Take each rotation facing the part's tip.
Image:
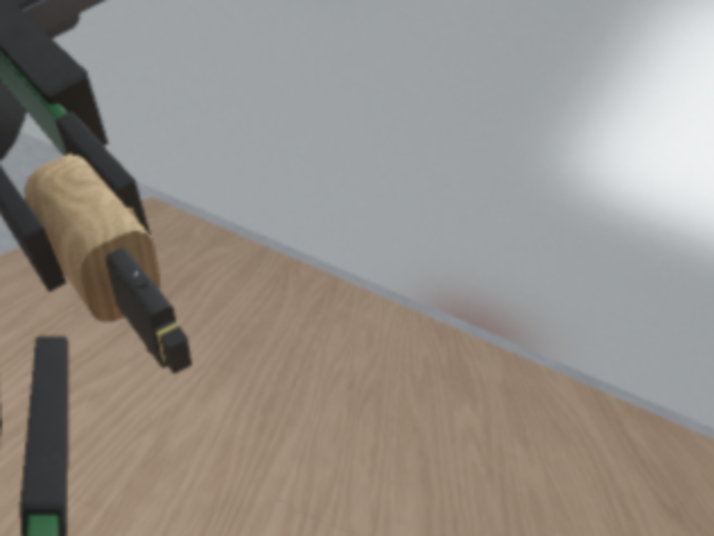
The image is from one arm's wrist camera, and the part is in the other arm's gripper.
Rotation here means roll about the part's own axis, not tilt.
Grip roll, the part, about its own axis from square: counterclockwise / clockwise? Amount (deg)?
clockwise, 4.2 degrees
